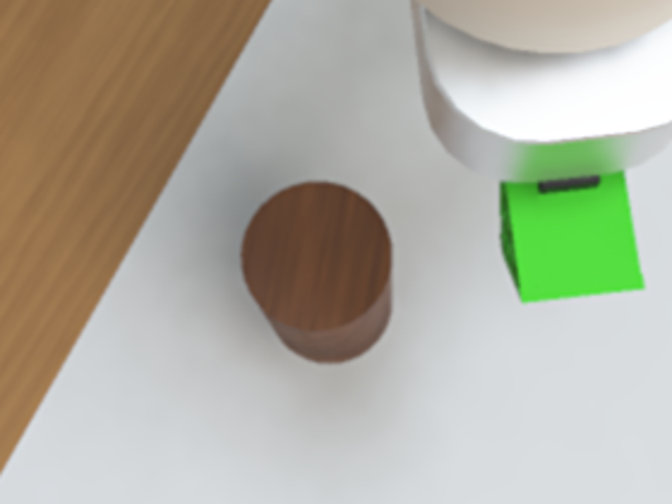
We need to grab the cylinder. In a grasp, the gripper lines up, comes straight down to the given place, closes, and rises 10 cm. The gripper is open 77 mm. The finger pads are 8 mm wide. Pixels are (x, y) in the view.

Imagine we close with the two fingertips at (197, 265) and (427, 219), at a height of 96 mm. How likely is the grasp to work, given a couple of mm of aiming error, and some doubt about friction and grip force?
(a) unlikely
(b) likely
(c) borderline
c
